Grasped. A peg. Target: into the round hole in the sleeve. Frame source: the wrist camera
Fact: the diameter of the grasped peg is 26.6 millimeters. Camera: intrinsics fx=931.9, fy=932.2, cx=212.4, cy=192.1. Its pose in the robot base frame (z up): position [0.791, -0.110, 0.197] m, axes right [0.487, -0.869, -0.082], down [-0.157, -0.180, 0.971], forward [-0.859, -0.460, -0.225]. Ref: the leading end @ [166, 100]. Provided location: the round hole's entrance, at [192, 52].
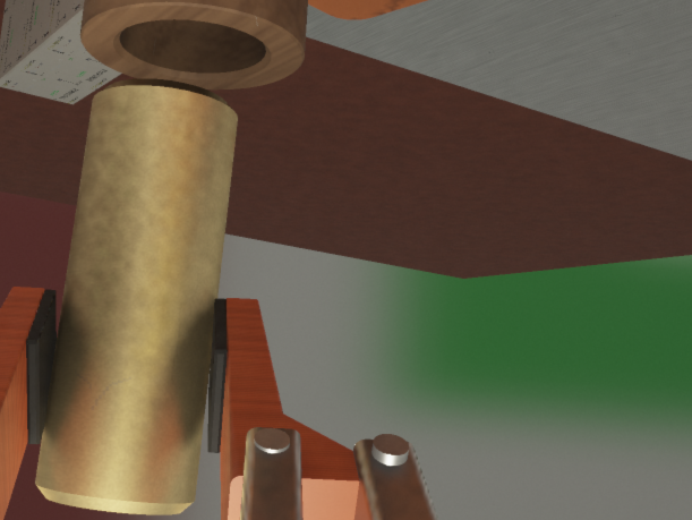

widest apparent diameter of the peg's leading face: 123 px
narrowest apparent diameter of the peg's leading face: 39 px
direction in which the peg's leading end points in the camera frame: [0.11, -0.97, 0.23]
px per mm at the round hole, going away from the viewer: 2.0
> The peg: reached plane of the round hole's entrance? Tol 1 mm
no
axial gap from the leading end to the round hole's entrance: 9.1 mm
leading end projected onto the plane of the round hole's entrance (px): [171, 54]
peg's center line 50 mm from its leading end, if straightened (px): [139, 378]
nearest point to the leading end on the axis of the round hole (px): [187, 99]
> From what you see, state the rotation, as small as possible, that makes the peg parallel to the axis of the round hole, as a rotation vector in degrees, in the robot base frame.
[2, 1, 0]
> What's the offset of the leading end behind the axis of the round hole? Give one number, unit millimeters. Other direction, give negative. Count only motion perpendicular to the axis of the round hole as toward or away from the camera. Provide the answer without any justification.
1.9
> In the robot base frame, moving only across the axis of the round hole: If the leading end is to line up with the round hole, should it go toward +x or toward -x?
+x
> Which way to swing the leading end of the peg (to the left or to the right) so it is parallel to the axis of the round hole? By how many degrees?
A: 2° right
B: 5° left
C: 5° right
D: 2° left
D
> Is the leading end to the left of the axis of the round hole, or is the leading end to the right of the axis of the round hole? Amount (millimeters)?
left, 3.8 mm
